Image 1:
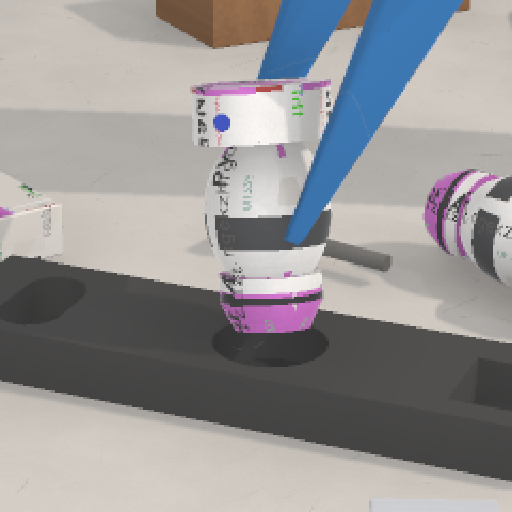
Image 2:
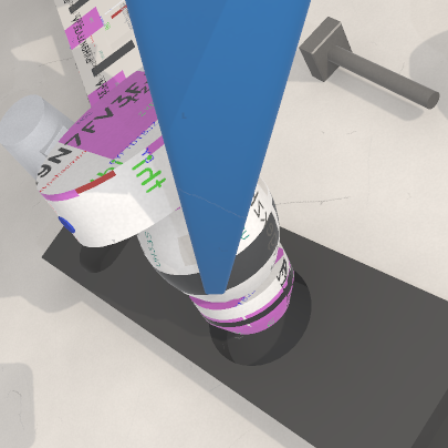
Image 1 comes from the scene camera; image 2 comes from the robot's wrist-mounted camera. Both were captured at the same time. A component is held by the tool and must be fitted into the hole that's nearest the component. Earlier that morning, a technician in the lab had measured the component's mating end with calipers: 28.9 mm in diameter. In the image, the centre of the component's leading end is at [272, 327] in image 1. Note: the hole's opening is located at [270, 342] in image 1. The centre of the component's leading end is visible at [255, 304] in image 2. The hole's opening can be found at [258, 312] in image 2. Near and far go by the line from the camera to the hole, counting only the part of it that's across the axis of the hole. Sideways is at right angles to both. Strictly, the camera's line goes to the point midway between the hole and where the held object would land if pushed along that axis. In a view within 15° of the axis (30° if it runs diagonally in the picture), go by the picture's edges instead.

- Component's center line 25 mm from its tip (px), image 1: [268, 239]
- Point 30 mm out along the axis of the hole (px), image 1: [272, 244]
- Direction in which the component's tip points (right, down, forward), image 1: [0.04, 0.99, 0.14]
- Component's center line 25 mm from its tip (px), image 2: [220, 245]
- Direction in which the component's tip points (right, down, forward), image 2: [0.42, 0.64, 0.64]
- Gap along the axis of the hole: 4 mm
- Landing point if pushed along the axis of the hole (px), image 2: [261, 310]
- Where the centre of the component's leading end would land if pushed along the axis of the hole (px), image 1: [272, 341]

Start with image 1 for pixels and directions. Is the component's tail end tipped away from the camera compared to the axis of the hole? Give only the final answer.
Yes

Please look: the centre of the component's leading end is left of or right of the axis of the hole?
Right

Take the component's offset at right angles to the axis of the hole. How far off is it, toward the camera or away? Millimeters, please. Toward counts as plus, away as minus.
-1 mm

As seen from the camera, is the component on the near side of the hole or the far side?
far

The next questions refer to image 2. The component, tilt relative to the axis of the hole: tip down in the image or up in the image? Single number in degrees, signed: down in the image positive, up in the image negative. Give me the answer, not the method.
11

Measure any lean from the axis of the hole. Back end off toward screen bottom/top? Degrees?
Toward screen top, 11°
